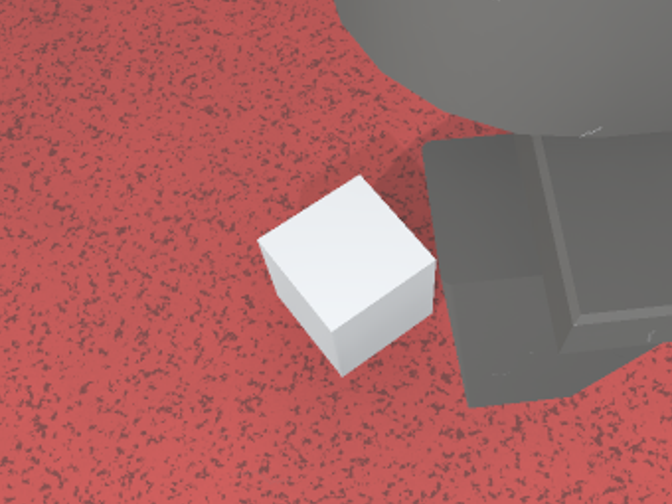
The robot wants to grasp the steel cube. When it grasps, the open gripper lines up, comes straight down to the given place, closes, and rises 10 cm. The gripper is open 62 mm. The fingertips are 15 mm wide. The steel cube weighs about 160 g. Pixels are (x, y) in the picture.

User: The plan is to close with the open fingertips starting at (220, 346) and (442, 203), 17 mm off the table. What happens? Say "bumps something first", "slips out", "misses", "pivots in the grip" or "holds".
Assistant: holds
